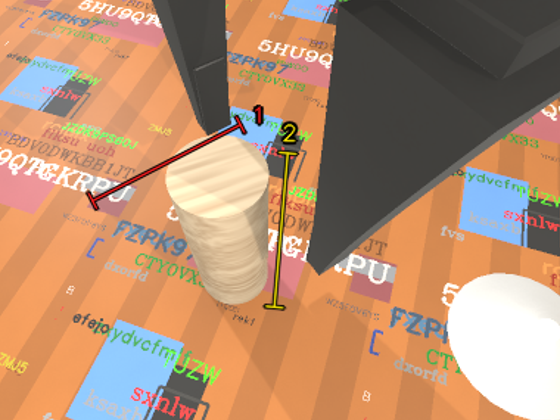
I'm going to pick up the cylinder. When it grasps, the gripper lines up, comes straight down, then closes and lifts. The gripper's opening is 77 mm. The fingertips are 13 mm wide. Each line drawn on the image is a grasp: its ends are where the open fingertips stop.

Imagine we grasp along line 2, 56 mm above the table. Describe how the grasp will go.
A finger catches its edge, and pushes it aside.
